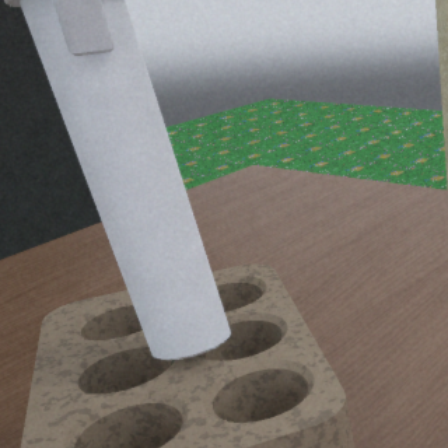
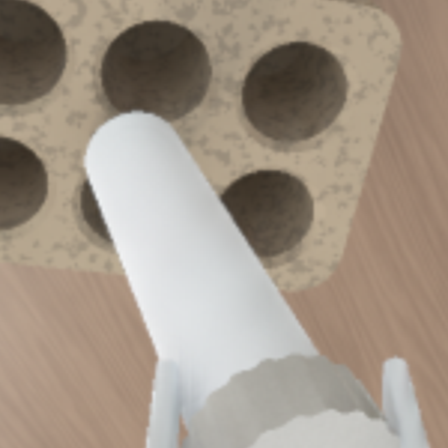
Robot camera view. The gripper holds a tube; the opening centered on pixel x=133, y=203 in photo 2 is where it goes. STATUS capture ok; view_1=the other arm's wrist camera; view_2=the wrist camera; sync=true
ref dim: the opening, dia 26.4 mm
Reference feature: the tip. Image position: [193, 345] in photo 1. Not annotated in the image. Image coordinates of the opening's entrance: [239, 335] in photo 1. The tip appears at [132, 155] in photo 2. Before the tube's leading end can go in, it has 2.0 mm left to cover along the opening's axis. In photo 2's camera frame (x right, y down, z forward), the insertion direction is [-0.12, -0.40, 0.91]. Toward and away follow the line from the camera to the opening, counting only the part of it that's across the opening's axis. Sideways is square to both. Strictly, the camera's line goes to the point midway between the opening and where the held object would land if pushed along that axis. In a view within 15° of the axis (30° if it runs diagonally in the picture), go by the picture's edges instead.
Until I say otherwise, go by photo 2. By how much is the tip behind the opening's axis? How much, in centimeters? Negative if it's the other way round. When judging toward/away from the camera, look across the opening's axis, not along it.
-1.43
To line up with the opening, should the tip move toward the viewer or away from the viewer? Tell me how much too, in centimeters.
away, 1.43 cm
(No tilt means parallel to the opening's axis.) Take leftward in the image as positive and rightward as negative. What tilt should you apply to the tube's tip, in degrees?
-10°
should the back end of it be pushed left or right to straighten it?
left
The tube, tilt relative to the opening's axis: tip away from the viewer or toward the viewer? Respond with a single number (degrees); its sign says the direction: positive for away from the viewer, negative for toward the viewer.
-1
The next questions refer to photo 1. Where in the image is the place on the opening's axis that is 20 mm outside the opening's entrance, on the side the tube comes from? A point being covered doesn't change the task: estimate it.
[224, 279]
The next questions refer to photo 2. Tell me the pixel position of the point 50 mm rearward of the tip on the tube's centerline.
[189, 265]
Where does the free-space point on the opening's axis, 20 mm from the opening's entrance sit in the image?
[137, 246]
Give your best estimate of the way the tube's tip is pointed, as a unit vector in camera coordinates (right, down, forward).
[-0.29, -0.39, 0.87]
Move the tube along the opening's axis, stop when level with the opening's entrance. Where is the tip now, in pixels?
[132, 152]
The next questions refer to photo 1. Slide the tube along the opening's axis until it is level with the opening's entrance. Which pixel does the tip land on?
[194, 350]
